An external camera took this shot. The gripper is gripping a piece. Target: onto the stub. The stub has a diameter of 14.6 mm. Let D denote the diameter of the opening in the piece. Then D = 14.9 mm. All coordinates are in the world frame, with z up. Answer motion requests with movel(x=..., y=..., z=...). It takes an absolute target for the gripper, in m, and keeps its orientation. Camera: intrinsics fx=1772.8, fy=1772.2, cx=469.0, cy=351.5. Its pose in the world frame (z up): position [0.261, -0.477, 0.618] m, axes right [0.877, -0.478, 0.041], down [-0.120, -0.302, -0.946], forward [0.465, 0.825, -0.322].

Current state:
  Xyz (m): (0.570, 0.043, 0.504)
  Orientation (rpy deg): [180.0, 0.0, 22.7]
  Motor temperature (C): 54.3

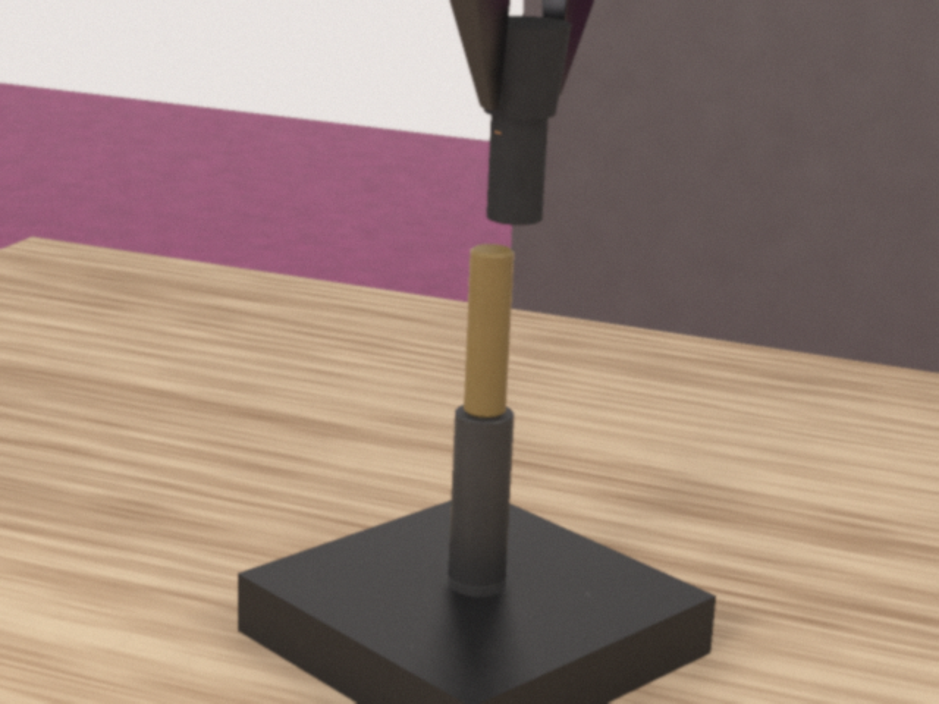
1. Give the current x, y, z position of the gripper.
(0.570, 0.043, 0.504)

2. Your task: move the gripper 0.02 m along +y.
movel(x=0.570, y=0.063, z=0.504)

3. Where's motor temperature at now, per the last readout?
54.3 C
